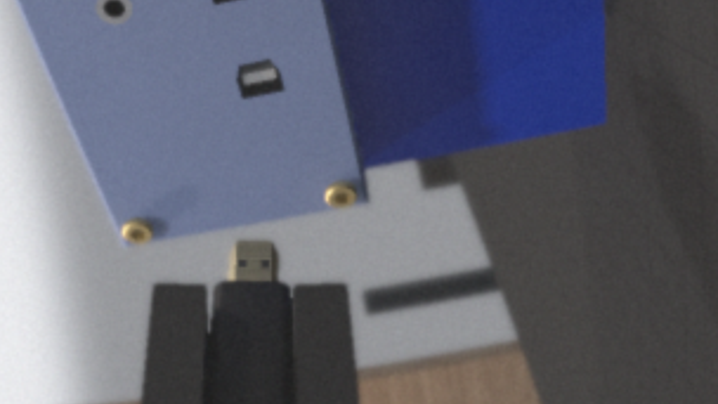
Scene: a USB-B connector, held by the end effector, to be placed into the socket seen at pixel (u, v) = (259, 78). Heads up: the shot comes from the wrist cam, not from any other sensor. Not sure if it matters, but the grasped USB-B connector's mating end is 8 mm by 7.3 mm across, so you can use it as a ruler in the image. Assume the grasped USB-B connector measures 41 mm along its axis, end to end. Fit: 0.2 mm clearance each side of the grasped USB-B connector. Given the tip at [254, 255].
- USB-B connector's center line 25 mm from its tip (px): [250, 374]
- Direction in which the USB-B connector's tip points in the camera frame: [0.03, -0.58, 0.81]

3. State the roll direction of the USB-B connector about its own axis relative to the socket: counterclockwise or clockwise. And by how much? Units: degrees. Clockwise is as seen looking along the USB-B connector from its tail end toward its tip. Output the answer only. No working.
Clockwise, 14 degrees

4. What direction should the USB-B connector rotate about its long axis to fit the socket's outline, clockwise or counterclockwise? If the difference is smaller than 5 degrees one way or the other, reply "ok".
Counterclockwise

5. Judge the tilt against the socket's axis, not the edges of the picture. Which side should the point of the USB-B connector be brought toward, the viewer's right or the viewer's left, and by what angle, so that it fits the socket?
The viewer's left, 2°

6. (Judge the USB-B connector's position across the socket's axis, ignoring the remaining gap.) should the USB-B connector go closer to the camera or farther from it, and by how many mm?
closer to the camera, 8.3 mm

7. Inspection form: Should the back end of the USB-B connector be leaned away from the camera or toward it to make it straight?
The back end should be leaned 2° away from the camera.
